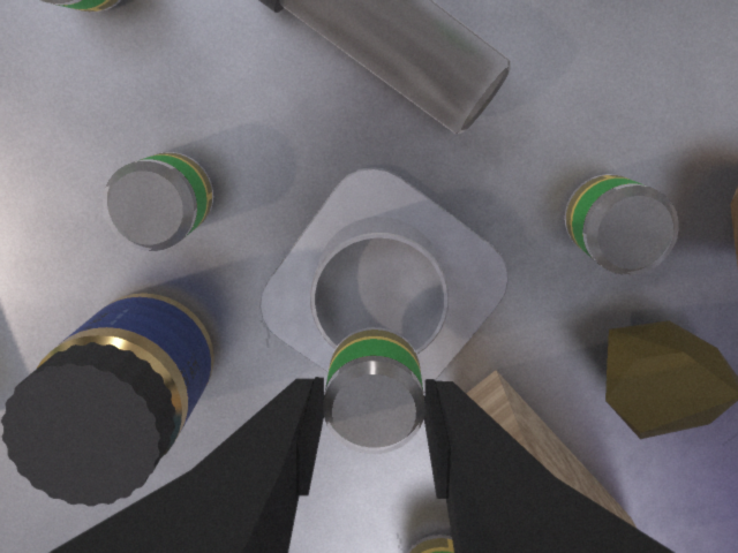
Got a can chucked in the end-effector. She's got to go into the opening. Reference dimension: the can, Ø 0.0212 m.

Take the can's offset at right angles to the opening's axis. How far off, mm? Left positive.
0.9 mm
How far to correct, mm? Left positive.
-0.9 mm
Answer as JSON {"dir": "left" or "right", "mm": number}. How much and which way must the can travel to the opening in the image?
{"dir": "right", "mm": 0.9}
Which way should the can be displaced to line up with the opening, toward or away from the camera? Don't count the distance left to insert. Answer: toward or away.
toward
